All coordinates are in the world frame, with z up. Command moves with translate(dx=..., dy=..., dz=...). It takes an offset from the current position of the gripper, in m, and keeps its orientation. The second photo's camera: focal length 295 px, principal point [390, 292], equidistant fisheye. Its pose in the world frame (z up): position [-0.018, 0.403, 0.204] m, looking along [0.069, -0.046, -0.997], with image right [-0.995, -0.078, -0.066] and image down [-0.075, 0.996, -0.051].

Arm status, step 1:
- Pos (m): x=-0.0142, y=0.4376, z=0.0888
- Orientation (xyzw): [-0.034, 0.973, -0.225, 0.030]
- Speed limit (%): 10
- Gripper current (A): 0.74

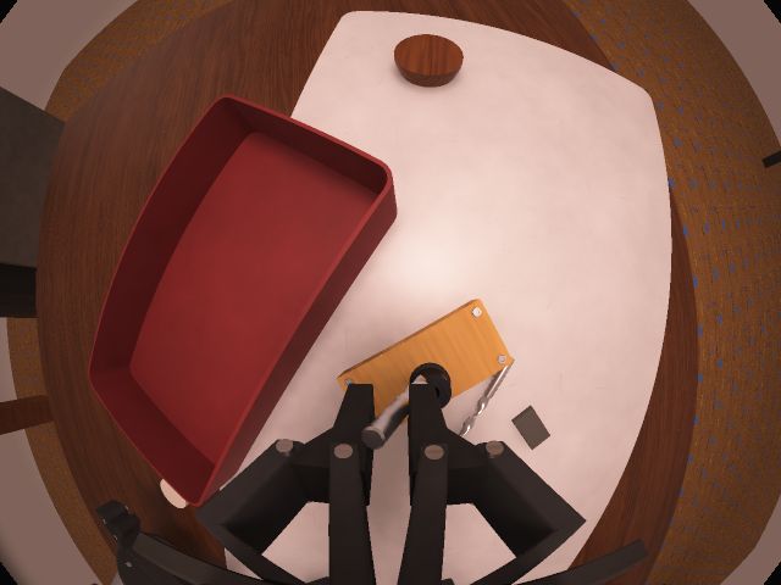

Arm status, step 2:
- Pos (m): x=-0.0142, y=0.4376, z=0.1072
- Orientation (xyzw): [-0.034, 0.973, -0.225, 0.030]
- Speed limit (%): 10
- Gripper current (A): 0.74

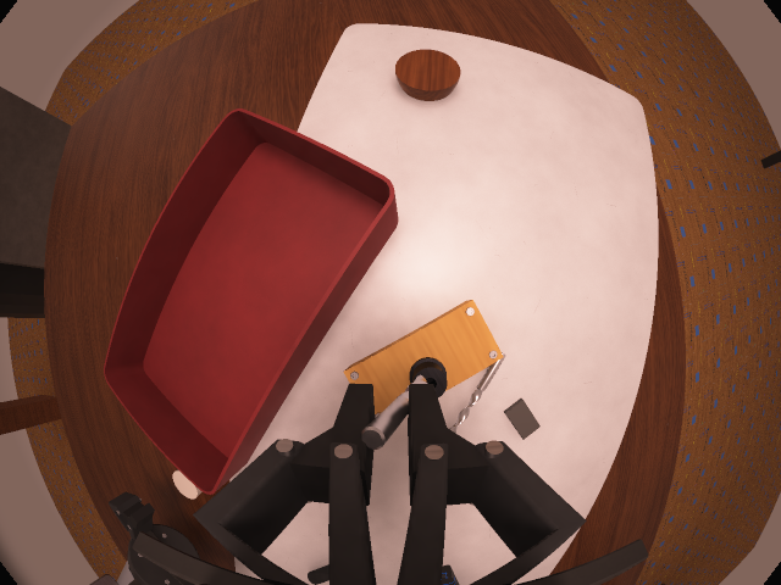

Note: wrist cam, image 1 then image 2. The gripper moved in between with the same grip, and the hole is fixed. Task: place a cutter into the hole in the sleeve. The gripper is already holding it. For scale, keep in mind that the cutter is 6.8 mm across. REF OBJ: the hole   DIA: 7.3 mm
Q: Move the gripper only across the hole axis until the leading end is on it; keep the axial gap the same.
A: translate(dx=-0.0056, dy=0.0075, dz=0.0000)
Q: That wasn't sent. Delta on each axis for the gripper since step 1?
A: x=0.0000, y=0.0000, z=0.0184
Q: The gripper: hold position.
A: translate(dx=0.0000, dy=0.0000, dz=0.0000)
